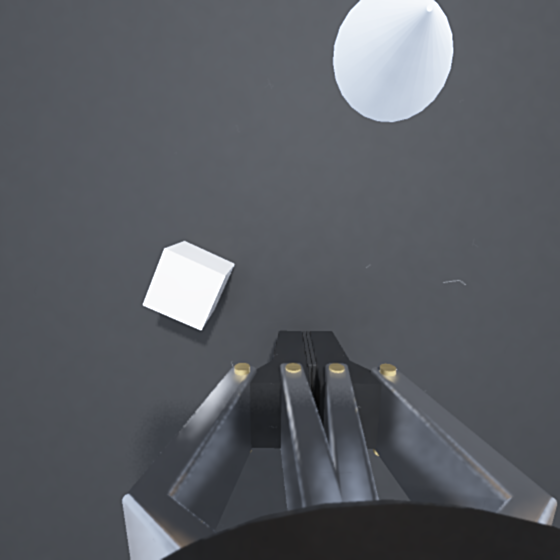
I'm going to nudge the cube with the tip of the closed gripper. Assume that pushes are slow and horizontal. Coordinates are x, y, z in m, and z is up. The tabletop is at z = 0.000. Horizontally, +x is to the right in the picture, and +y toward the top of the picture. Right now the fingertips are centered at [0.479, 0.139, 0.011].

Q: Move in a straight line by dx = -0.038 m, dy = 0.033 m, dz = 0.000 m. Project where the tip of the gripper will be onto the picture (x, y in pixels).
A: [209, 278]

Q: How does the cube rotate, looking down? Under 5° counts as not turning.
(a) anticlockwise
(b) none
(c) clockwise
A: a
